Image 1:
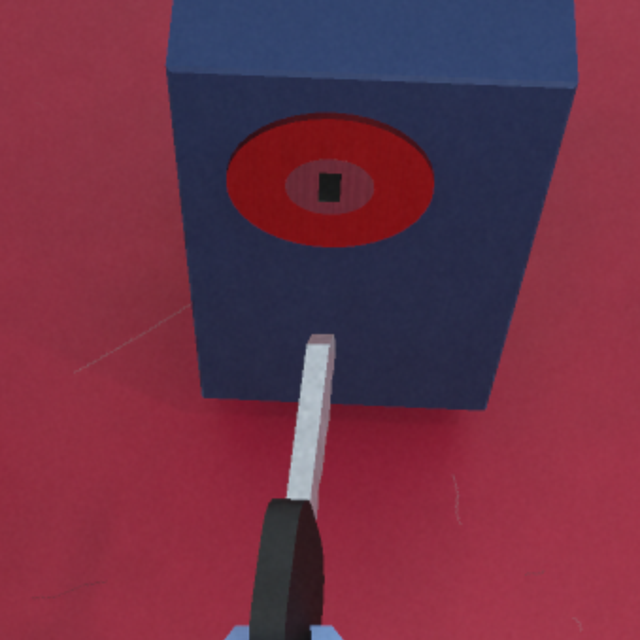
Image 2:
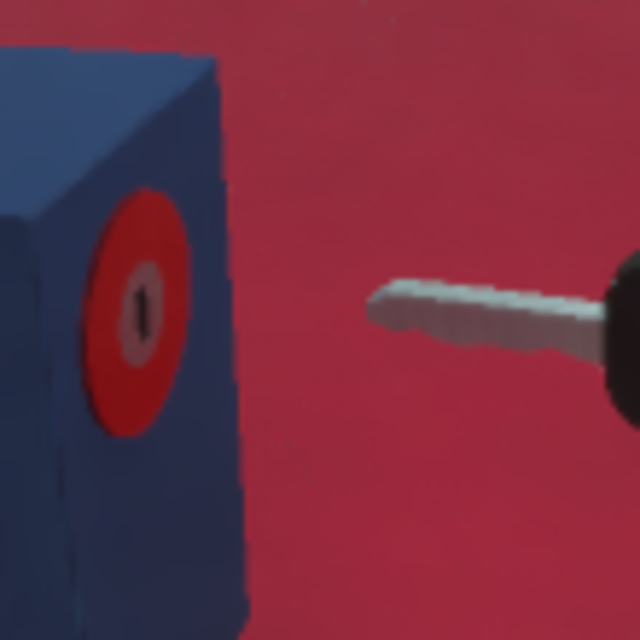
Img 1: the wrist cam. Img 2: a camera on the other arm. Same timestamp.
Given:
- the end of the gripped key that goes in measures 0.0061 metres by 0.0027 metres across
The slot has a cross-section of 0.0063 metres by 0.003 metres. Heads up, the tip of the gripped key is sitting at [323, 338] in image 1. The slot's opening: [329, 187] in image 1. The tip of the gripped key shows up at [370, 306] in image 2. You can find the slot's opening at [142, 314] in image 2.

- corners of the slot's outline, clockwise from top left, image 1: [319, 172], [341, 173], [339, 202], [318, 201]
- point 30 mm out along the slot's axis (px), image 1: [321, 381]
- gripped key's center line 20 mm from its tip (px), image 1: [305, 479]
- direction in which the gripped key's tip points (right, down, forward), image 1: [0.12, -0.86, 0.49]
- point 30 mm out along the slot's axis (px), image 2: [401, 349]
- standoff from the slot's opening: 27 mm
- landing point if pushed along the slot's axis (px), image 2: [139, 277]
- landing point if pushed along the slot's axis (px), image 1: [331, 166]
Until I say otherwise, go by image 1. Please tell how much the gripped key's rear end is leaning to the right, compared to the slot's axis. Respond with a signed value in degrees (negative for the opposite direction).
-4
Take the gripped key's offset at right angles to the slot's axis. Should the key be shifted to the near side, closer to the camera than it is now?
No
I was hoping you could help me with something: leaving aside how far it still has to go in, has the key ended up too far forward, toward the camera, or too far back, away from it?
forward
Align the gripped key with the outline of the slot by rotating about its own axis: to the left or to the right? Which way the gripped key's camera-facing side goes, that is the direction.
right
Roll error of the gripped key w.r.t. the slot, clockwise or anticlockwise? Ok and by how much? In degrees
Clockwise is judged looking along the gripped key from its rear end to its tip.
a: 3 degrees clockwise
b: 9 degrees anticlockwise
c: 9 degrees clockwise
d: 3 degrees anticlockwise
b
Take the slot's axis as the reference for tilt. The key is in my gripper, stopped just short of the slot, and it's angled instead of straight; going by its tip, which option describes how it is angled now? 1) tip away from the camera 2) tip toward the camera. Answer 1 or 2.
1
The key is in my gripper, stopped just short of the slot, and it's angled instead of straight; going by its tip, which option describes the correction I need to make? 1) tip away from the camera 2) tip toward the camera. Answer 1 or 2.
2
